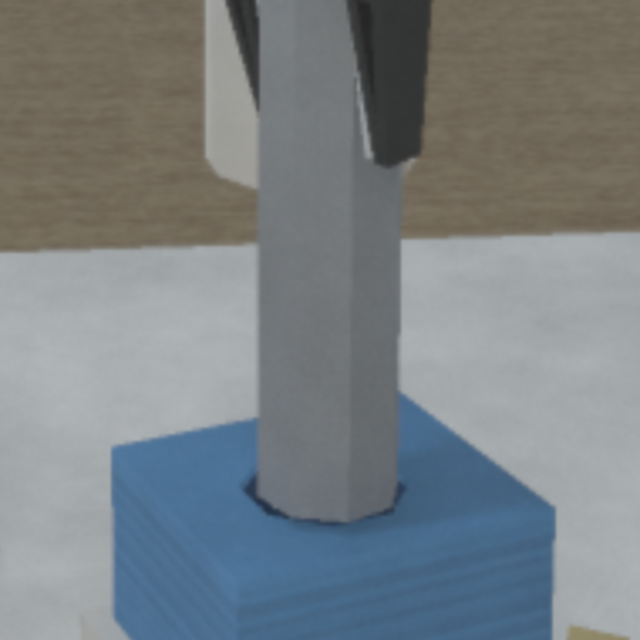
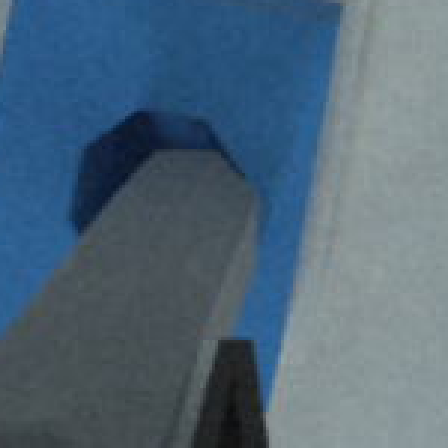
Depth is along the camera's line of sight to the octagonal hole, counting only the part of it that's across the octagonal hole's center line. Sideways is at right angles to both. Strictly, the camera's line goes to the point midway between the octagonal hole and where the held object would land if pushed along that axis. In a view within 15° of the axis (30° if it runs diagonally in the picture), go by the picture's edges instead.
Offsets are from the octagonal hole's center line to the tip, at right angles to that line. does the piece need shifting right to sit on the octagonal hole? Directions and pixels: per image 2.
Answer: no
